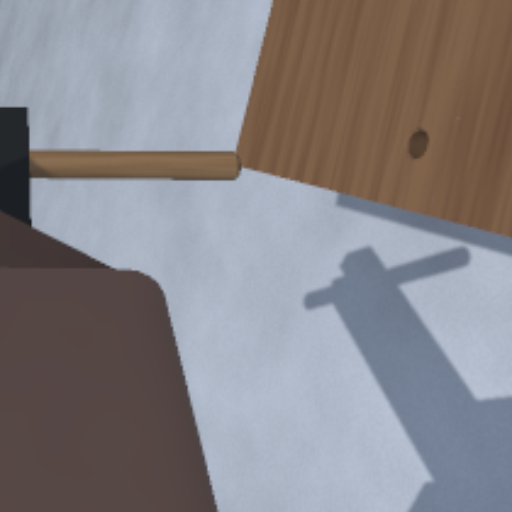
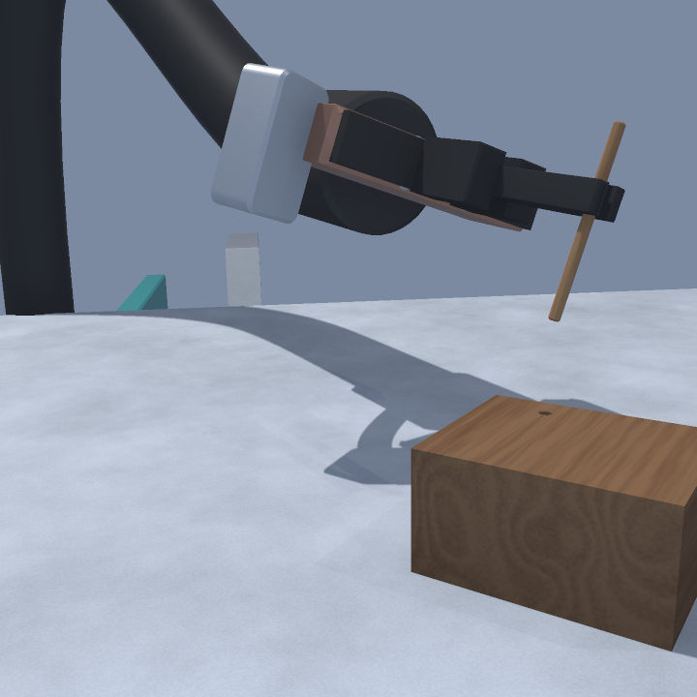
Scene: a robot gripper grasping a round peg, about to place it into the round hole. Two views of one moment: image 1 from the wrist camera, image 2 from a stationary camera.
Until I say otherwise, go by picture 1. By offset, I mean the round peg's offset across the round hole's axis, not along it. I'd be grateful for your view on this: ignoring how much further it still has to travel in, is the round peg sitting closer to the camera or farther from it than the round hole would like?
closer
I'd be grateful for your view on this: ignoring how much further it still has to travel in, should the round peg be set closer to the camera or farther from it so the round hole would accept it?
farther
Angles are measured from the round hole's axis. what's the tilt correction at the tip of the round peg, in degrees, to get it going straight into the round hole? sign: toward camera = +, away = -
-11°
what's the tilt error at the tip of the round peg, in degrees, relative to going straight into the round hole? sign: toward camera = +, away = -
+11°
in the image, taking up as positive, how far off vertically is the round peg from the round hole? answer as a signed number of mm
-10.5 mm
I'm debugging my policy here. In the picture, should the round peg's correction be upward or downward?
Upward
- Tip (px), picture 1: [238, 166]
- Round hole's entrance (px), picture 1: [415, 143]
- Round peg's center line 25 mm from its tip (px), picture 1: [71, 164]
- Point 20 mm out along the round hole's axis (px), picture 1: [306, 113]
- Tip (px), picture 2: [553, 320]
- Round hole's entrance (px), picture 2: [545, 412]
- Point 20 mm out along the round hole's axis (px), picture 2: [548, 356]
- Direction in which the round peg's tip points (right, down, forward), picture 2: [-0.28, 0.95, 0.14]
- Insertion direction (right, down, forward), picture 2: [0.02, 0.97, 0.24]
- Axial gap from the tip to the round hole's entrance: 30.3 mm
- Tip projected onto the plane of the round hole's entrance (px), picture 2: [549, 403]
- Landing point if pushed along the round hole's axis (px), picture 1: [411, 210]
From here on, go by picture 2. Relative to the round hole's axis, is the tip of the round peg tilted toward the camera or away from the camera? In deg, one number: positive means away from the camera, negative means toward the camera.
-10
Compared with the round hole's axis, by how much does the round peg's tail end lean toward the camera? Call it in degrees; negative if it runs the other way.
-10
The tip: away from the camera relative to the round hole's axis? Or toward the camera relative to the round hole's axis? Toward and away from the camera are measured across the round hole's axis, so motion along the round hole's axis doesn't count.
Away
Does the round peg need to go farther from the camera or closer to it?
Closer to the camera, by 10.8 mm.
